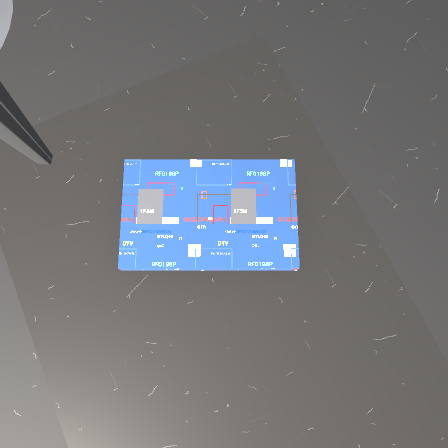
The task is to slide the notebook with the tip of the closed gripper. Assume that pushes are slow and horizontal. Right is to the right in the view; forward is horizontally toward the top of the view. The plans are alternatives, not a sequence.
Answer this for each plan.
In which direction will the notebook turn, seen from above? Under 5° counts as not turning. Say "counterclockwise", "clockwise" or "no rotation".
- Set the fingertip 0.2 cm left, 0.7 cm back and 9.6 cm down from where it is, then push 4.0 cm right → no rotation
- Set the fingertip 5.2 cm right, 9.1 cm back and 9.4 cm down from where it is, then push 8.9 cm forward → clockwise
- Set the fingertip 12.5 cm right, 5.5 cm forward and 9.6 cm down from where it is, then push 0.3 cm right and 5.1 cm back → clockwise
